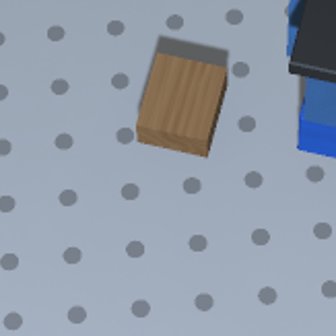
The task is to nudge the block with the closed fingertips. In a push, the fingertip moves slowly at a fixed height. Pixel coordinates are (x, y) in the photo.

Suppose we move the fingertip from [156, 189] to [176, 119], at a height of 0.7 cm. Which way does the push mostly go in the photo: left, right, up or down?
up

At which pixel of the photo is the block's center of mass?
[182, 105]

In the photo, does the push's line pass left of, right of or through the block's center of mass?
Through it

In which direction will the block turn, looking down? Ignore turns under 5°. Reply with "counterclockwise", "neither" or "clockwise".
neither
